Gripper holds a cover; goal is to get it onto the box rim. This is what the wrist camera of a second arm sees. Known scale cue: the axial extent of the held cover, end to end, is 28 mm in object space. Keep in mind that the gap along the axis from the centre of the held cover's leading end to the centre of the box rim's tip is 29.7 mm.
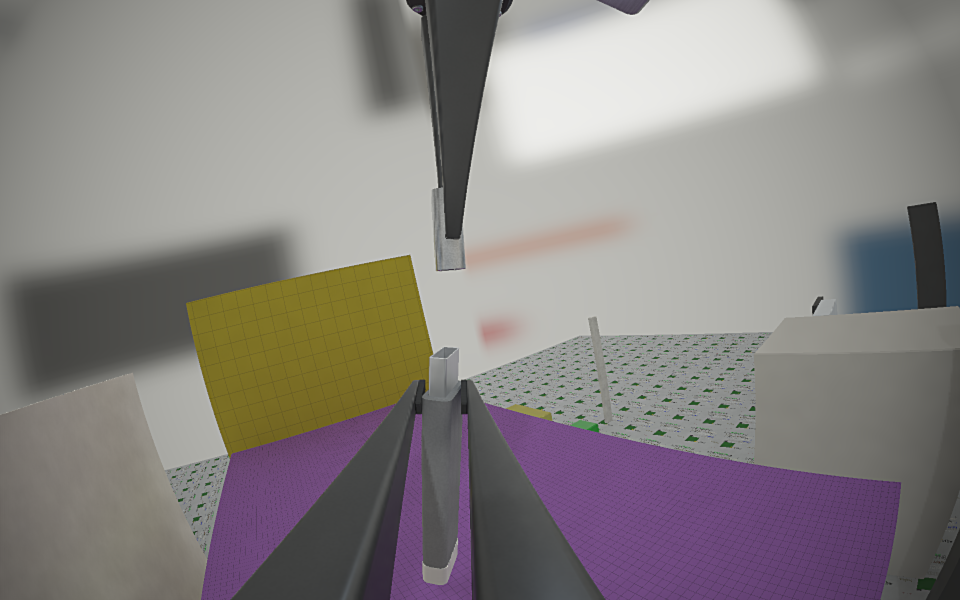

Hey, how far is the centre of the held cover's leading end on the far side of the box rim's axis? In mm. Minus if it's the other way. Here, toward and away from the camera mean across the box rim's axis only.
+5
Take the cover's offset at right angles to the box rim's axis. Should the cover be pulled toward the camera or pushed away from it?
pulled
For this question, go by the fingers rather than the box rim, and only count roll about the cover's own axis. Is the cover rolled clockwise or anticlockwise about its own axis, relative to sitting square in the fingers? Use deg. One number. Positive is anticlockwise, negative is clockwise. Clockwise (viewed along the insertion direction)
0
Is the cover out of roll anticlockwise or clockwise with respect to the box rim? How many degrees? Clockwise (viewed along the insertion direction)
17 deg anticlockwise
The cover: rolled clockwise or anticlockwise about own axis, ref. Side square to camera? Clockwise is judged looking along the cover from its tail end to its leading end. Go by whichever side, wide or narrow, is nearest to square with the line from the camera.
Anticlockwise
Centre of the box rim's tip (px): x=445, y=352
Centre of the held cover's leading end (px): x=449, y=270
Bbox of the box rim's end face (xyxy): [428, 346, 459, 359]
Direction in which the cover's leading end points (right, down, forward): [0.07, 0.99, 0.09]
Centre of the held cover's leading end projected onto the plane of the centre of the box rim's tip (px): x=447, y=349
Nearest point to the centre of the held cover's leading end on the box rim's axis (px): x=448, y=270
